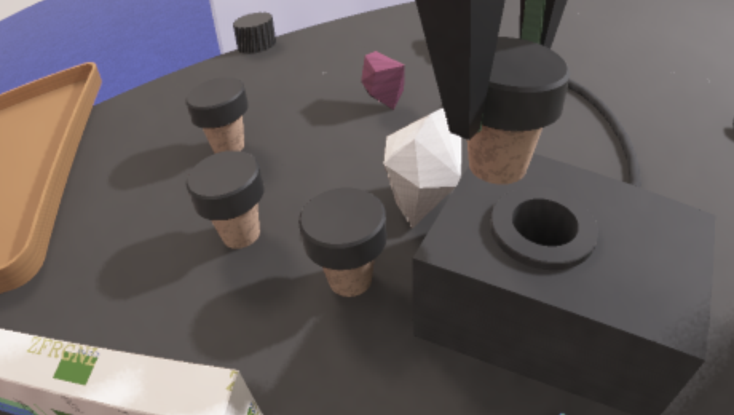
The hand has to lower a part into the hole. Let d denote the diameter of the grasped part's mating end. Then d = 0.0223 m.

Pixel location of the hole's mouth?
[545, 221]
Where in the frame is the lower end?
[497, 166]
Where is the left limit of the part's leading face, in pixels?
[469, 160]
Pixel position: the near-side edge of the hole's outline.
[542, 245]
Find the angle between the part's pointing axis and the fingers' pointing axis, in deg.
0°
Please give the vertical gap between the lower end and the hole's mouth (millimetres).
20.2 mm
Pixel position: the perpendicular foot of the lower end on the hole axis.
[557, 174]
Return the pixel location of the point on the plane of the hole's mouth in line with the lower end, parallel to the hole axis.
[490, 214]
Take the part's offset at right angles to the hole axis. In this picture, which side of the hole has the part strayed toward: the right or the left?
It has strayed toward the left.
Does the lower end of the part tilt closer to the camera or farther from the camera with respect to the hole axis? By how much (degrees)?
0°
